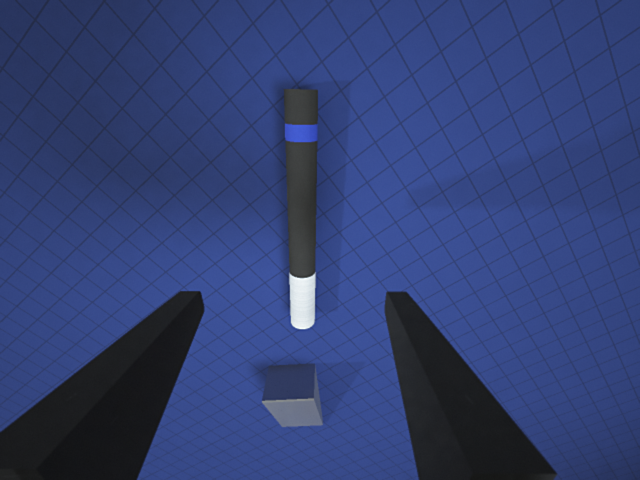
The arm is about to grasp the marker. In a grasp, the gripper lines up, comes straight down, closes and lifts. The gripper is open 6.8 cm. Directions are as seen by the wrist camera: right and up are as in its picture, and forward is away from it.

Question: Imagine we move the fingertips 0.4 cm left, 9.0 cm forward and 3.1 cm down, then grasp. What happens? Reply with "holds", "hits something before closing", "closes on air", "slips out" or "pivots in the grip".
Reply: holds

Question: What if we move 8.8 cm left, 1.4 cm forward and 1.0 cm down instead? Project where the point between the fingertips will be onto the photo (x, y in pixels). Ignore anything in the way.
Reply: [88, 317]

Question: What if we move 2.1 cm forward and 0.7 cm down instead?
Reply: [297, 306]
